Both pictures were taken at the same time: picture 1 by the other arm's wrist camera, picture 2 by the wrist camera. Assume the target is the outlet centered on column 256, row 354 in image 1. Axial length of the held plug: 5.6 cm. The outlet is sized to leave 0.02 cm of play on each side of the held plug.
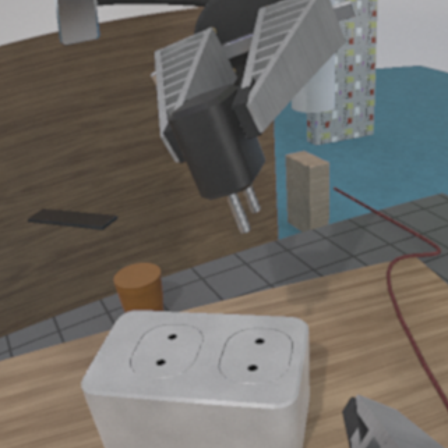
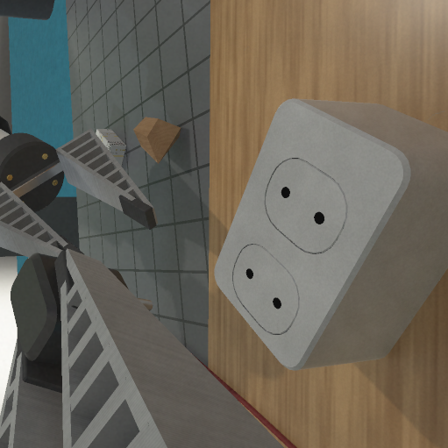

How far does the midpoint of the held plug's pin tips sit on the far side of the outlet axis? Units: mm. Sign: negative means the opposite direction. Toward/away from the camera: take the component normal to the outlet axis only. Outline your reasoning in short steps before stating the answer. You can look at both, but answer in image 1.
Image 1: tip at (251, 220), outlet at (256, 354)
Image 2: tip at (160, 324), outlet at (262, 287)
Let g be the gap along the axis, d the offset away from image 1's camera, and s the offset to the right in image 1
s ≈ 2.4 mm
In image 1 it looks 55.6 mm out along the axis: 0.77 g + 0.63 d = 55.6
In image 2 it looks 36.9 mm out along the axis: 0.77 g - 0.55 d + 0.34 s = 36.9
Solving: g = 58.7 mm, d = 16.5 mm
So: 16.5

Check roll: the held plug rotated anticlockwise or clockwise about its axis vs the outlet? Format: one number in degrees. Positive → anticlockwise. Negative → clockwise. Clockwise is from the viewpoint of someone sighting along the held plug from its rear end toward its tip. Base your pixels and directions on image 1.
-2

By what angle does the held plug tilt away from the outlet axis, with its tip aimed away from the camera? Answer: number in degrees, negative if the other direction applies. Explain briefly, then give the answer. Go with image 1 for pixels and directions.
If it were straight, the held plug would be seen about 64° from end-on
It's seen about 69° from end-on
Its rear end leans 69 - 64 = 5° further from the camera, so its tip points nearer to the camera
So: -5

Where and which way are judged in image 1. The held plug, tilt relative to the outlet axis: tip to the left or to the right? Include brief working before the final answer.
Tip at (251, 220)
50 mm back along its center line: (207, 110)
If it were straight, that would be at (244, 104)
The difference has a component of 36.9 px to the left
At about 2.63 px/mm, that's 36.9 / 2.63 = 14.0 mm
Its rear end leans asin(14.0 / 50) = 16° that way, so its tip points to the right
So: right

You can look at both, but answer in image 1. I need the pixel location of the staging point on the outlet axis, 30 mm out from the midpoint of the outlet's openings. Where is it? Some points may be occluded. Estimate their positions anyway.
(251, 299)

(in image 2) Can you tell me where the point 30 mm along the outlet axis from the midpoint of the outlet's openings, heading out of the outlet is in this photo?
(203, 292)

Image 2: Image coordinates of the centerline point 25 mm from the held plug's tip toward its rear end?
(105, 315)

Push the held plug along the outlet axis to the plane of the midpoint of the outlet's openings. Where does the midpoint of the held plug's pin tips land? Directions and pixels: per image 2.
(288, 312)

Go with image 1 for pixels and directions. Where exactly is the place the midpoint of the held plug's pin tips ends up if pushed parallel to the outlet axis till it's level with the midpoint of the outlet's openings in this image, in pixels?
(259, 332)

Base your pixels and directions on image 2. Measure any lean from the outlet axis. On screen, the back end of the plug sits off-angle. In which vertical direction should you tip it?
Down
